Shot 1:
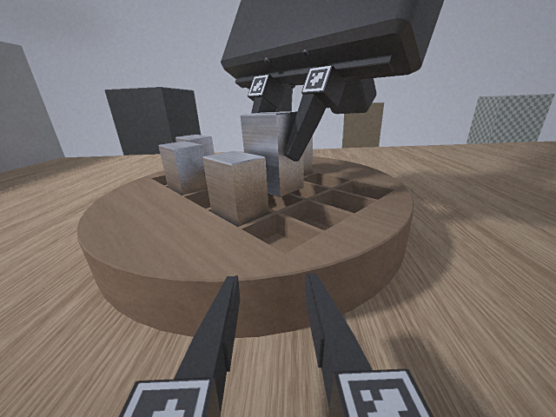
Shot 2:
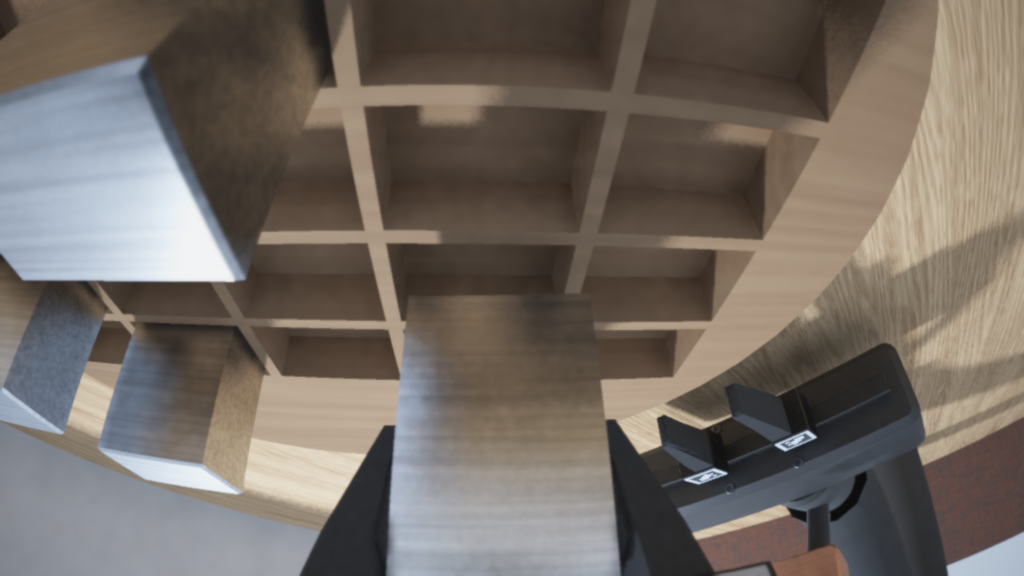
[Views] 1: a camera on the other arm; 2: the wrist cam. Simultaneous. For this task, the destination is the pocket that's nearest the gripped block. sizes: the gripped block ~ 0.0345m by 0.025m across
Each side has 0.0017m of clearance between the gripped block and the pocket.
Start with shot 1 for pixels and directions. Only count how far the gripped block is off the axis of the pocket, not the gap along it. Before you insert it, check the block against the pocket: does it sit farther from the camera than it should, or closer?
Closer

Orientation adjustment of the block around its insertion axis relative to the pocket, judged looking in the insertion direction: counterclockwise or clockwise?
clockwise

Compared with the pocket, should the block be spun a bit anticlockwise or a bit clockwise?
clockwise

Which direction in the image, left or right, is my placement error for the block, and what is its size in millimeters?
Right, 2.0 mm
